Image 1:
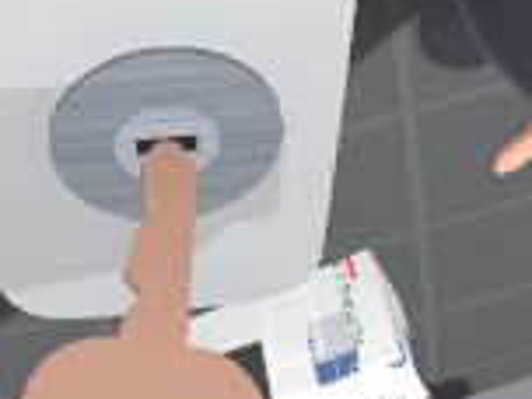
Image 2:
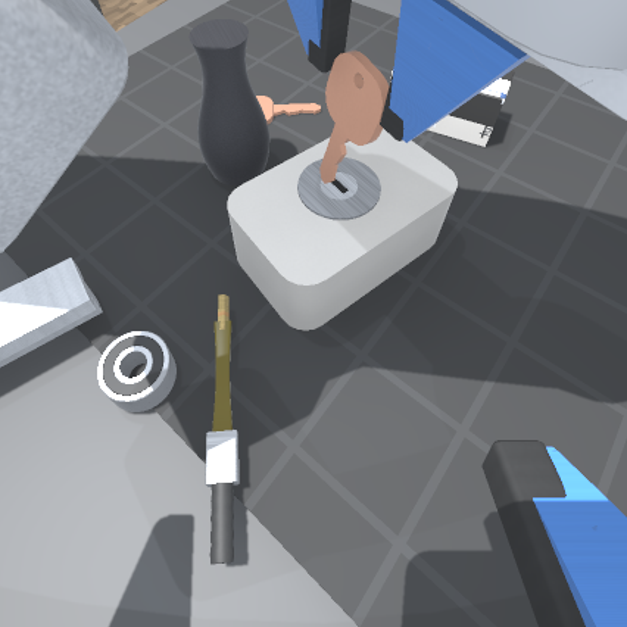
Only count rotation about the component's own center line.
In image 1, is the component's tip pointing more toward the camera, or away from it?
Away

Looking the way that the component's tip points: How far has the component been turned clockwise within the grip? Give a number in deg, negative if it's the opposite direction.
7
